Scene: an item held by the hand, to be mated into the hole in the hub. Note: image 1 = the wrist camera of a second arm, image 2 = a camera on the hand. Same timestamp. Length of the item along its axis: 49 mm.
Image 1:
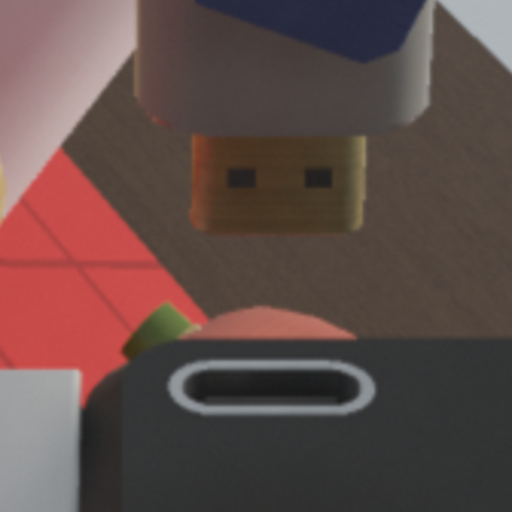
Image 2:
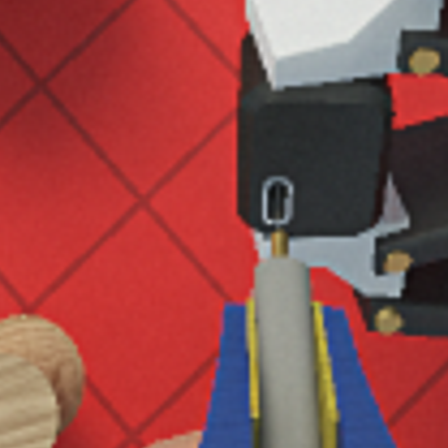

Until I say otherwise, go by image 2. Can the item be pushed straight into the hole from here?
Yes. It's lined up and straight, so guide it straight in.
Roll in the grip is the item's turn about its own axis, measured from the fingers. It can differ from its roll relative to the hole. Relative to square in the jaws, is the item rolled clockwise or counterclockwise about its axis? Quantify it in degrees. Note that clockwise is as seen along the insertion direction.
0 degrees
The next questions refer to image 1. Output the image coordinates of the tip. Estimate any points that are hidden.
(276, 224)
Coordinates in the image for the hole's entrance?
(271, 387)
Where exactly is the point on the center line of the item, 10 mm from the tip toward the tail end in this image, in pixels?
(282, 40)
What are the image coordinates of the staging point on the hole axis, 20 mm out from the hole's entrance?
(282, 31)
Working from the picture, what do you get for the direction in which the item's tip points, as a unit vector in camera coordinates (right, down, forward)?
[0.00, 0.92, 0.38]
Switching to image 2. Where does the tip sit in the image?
(279, 249)
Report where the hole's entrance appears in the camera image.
(277, 201)
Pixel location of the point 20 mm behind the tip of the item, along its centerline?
(284, 367)
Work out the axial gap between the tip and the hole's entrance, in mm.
9.5
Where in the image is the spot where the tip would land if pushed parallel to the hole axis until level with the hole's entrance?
(277, 201)
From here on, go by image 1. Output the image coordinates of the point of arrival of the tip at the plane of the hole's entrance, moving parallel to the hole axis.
(271, 387)
